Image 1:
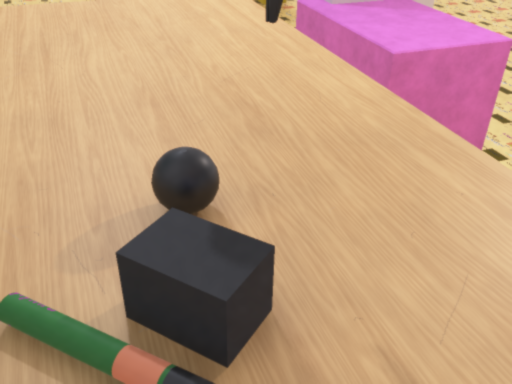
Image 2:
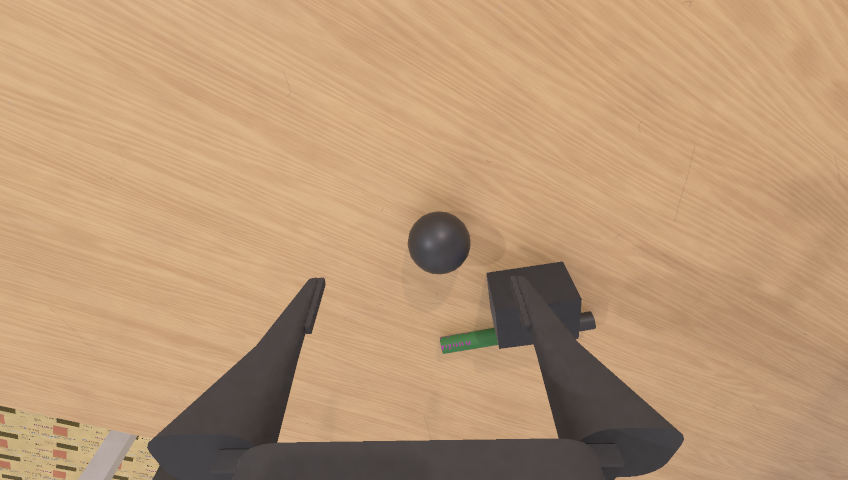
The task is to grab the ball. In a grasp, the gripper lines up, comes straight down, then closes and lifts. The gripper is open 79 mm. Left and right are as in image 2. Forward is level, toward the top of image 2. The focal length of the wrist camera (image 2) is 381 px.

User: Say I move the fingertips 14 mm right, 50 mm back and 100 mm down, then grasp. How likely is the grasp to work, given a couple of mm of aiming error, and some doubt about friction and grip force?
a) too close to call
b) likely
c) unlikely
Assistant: b

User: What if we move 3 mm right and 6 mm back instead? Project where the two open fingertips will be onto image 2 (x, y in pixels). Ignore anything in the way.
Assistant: (333, 291) and (513, 290)

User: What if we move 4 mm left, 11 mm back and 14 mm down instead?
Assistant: (326, 278) and (492, 277)

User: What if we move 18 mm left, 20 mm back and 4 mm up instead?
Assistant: (290, 319) and (466, 318)

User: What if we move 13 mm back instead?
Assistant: (329, 301) and (505, 300)

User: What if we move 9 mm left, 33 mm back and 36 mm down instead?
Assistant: (331, 282) and (473, 281)

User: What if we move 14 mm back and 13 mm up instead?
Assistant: (324, 325) and (511, 323)

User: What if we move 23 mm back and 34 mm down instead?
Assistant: (344, 271) and (491, 270)

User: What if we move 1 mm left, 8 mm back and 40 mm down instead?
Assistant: (340, 241) and (491, 240)
